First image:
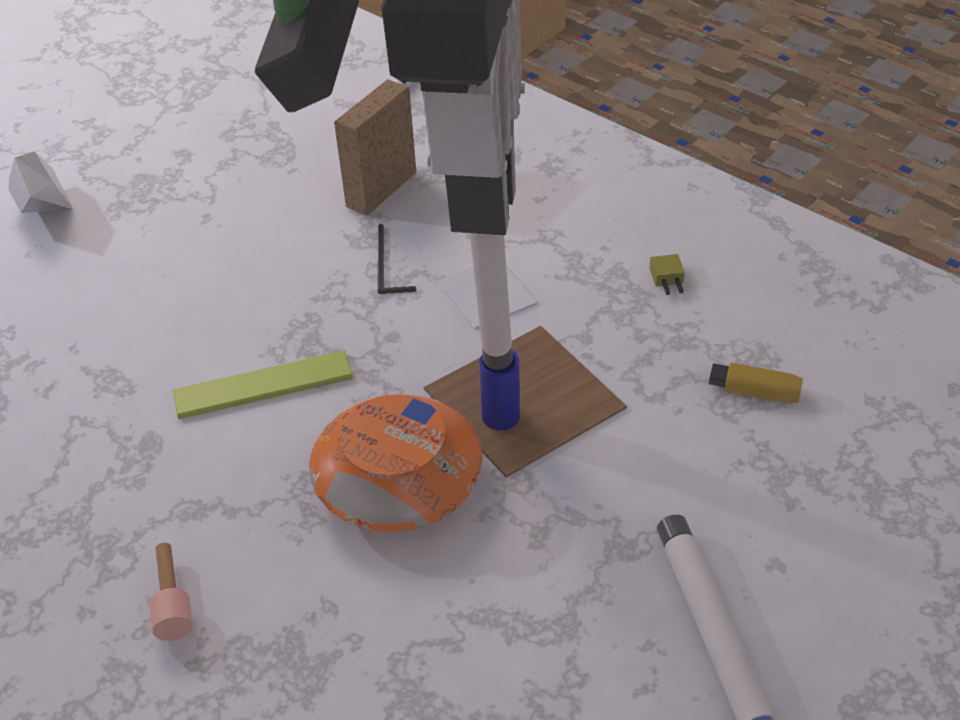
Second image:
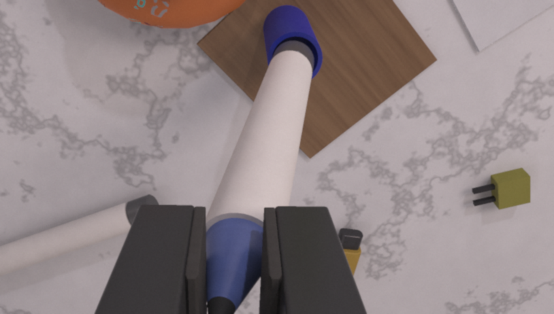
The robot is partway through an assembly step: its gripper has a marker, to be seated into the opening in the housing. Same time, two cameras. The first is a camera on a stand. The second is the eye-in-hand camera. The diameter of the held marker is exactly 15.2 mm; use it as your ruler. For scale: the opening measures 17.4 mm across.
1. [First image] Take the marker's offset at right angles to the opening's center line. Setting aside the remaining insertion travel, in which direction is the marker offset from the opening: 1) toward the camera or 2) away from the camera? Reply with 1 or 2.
1

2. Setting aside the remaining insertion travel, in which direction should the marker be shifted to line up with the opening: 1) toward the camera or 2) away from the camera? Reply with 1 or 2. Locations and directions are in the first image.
2

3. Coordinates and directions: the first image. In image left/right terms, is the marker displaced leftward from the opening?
Yes

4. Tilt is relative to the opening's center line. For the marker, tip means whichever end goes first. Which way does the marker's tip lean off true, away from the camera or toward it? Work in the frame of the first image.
Away

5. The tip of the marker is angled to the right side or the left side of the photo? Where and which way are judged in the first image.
It is angled to the right side.

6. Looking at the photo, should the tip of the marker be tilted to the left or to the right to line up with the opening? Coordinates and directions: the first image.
To the left.

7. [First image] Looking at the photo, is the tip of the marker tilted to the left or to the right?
To the right.
